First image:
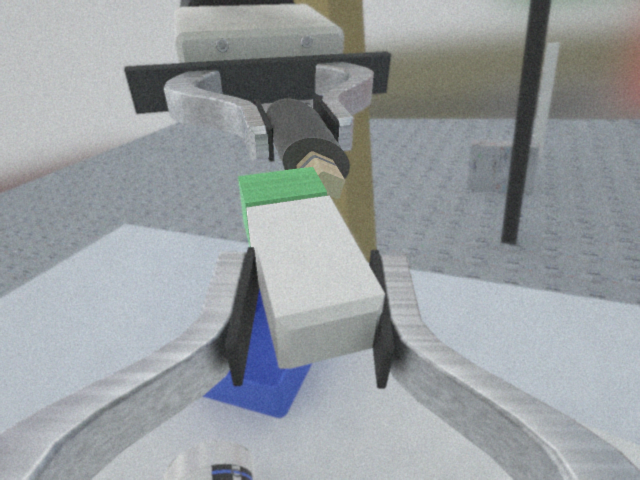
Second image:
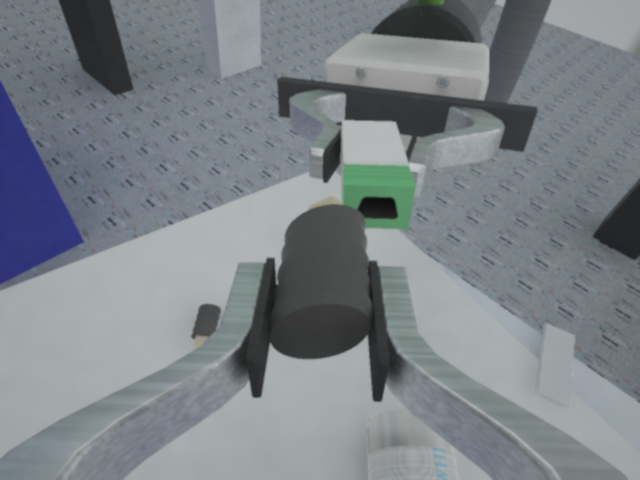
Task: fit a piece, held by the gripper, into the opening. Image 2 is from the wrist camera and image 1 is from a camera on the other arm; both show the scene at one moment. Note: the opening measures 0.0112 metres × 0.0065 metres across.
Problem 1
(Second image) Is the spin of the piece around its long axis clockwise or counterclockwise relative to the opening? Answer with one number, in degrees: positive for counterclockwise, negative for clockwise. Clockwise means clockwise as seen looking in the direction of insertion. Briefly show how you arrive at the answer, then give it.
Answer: Across its tip, its midline runs from [308, 216] to [343, 201]
Matched to the opening, that would run from [306, 208] to [345, 210]
So it's rolled about 30° counterclockwise
Answer: 30
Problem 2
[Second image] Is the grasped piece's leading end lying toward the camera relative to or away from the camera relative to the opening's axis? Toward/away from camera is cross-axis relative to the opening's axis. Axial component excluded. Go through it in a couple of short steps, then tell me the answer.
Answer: The second image: tip at [325, 209], opening at [377, 208]
The first image: tip at [328, 184], opening at [277, 195]
Let g be the gap along the axis, d the offset away from the second image's camera, and s the offset to the right in the second image
s ≈ -13.6 mm
In the second image it looks -1.7 mm out along the axis: 0.56 g + 0.83 d + 0.09 s = -1.7
In the first image it looks -2.1 mm out along the axis: 0.56 g - 0.77 d + 0.3 s = -2.1
Solving: g = 1.4 mm, d = -1.5 mm
Answer: Toward
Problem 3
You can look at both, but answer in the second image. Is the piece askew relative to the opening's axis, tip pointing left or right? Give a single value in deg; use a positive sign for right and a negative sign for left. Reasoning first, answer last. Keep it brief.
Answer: Tip at [325, 209]
30 mm back along its center line: [321, 290]
If it were straight, that would be at [322, 291]
The difference has a component of 1.3 px left
At about 4.92 px/mm, that's 1.3 / 4.92 = 0.3 mm
Its back end leans asin(0.3 / 30) = 1° that way, so its tip points right
Answer: 1
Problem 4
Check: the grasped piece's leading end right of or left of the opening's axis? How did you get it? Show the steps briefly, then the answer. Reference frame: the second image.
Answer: Tip at [325, 209], opening at [377, 208]
Gap along the axis ≈ 1.4 mm
Pushed straight in, it lands at [325, 206]
Its miss has a component of 51.3 px left
Scale that way ≈ 3.78 px/mm
Offset = 51.3 / 3.78 = 13.6 mm
Answer: Left
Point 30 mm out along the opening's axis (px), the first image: [257, 142]
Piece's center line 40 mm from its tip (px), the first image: [293, 122]
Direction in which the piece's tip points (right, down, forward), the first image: [0.28, 0.61, -0.74]
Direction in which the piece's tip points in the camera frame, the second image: [0.04, -0.59, 0.81]
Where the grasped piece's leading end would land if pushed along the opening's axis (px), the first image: [329, 187]
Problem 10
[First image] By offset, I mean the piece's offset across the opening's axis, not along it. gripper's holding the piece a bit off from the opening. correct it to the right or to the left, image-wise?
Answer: to the left
